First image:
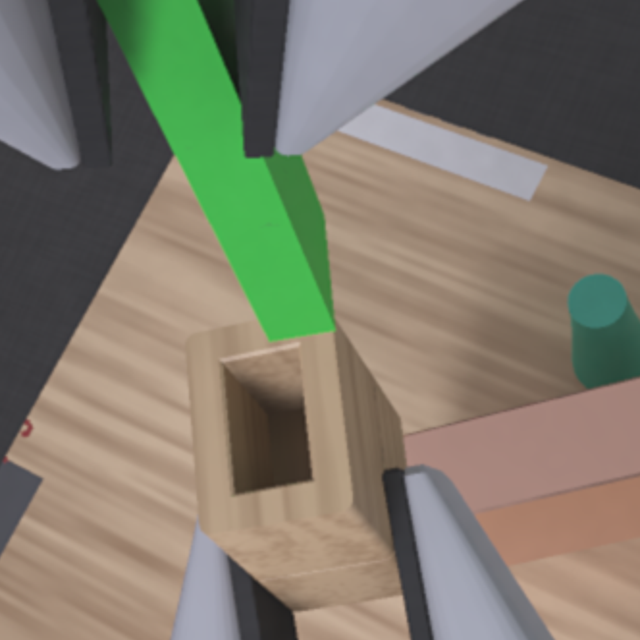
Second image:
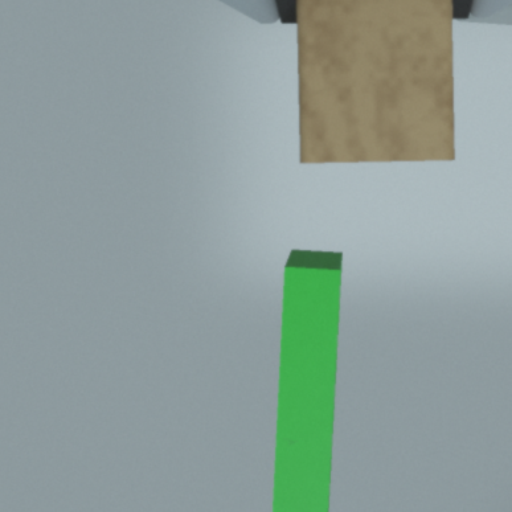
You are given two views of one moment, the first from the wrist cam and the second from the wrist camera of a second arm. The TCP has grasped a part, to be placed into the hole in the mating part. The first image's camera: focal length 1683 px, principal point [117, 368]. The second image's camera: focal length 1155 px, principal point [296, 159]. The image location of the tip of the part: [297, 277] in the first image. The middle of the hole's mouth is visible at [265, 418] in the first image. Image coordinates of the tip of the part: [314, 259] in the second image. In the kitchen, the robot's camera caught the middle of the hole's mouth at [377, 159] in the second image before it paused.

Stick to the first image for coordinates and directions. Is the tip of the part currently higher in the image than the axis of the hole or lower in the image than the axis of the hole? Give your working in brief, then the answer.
Tip at [297, 277], hole at [265, 418]
Gap along the axis ≈ 9.9 mm
Pushed straight in, it lands at [330, 326]
Its miss has a component of 81.9 px up in the image
Scale that way ≈ 11.03 px/mm
Offset = 81.9 / 11.03 = 7.4 mm
=> Higher
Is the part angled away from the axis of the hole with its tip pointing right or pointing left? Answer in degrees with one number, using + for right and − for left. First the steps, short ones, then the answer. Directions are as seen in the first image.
Tip at [297, 277]
30 mm back along its center line: [199, 53]
If it were straight, that would be at [167, 83]
The difference has a component of 32.6 px right
At about 15.13 px/mm, that's 32.6 / 15.13 = 2.2 mm
Its back end leans asin(2.2 / 30) = 4° that way, so its tip points left
=> -4
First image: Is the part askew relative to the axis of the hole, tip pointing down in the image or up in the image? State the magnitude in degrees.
3 degrees down
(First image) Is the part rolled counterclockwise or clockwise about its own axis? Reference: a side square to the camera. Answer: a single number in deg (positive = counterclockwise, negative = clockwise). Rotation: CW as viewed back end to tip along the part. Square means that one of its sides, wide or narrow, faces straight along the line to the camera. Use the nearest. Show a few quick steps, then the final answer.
Across its tip, its midline runs from [264, 283] to [330, 272]
Square to the camera, that would run from [266, 291] to [328, 264]
So it's rolled about 16° clockwise
=> -16
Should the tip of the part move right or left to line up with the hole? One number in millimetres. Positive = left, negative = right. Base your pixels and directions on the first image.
+5.9
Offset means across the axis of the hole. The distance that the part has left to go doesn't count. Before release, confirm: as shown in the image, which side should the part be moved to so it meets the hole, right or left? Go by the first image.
Left
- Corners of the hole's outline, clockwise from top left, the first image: [221, 361], [297, 345], [312, 478], [233, 493]
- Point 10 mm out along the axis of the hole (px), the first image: [228, 375]
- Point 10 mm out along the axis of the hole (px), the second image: [379, 267]
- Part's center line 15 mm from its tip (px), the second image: [307, 408]
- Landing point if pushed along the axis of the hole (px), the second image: [312, 158]
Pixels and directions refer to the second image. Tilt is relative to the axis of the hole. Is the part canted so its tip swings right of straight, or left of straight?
Right
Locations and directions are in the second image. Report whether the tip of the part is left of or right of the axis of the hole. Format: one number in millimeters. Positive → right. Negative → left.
-6.1
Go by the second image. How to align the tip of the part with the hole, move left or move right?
Right
